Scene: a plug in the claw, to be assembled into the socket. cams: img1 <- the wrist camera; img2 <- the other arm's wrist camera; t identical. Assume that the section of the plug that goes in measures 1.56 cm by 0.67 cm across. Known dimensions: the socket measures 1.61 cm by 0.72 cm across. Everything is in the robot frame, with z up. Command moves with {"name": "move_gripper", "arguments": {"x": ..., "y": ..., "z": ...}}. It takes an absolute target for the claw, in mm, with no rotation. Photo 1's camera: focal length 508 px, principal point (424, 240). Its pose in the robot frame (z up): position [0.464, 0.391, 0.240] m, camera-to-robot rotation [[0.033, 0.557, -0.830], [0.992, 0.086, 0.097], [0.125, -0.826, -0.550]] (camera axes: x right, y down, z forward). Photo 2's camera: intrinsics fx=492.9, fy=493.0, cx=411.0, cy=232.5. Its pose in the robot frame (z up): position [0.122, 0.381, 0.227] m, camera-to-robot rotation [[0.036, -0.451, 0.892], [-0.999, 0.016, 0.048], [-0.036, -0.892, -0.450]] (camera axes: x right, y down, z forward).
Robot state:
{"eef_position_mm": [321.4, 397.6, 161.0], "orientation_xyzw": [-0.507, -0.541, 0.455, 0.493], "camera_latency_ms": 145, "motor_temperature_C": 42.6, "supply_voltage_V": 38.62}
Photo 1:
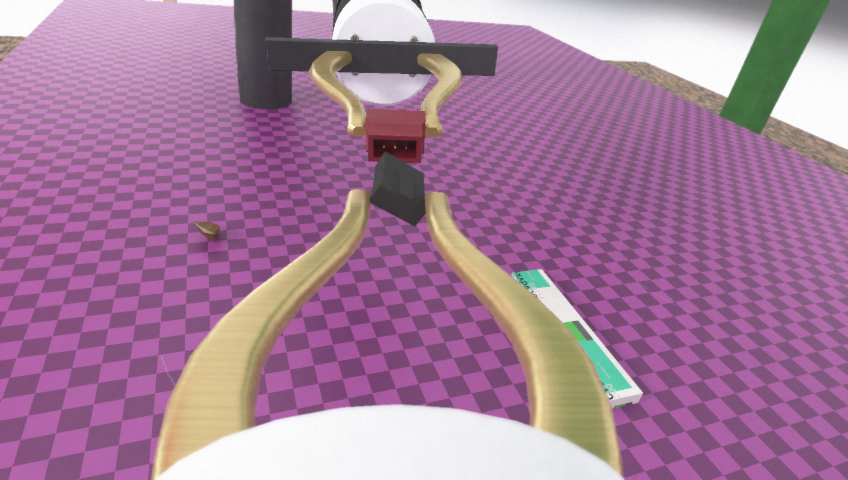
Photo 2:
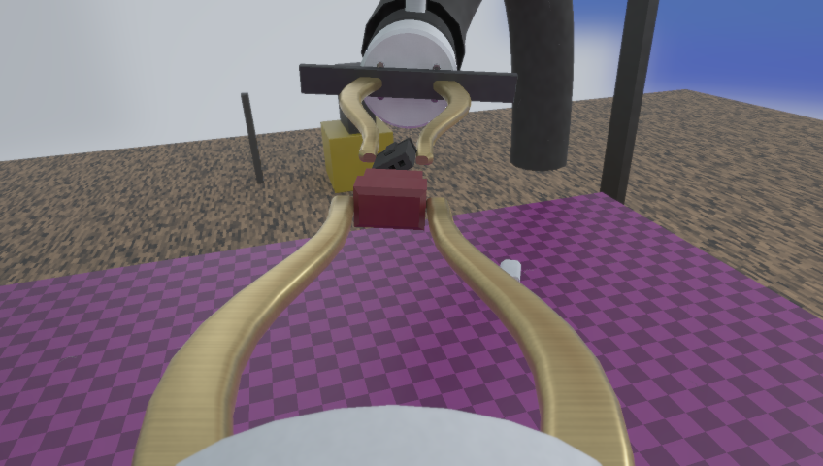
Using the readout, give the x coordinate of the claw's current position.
321.4 mm

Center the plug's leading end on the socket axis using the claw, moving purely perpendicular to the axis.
{"name": "move_gripper", "arguments": {"x": 321.4, "y": 395.7, "z": 160.9}}
